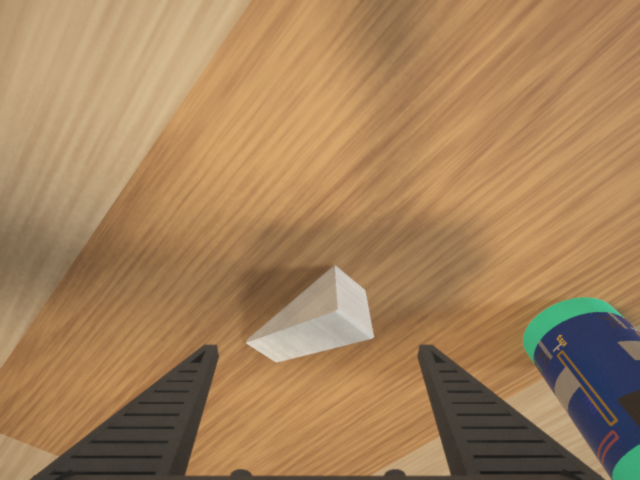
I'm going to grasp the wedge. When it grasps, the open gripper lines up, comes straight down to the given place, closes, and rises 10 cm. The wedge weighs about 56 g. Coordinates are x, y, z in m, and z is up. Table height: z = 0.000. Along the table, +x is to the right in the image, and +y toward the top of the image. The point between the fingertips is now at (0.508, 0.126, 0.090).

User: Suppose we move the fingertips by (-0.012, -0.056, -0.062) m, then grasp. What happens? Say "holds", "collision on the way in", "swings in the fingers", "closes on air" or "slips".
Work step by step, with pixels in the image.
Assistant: Open fingertips: (236, 338) and (362, 339)
Their height above the table: 0.027 m
Way in: clear.
The fingers overlap it by 0.007 m from their tips.
They meet a corner or a slope.
That's too steep for friction to hold.
Answer: slips
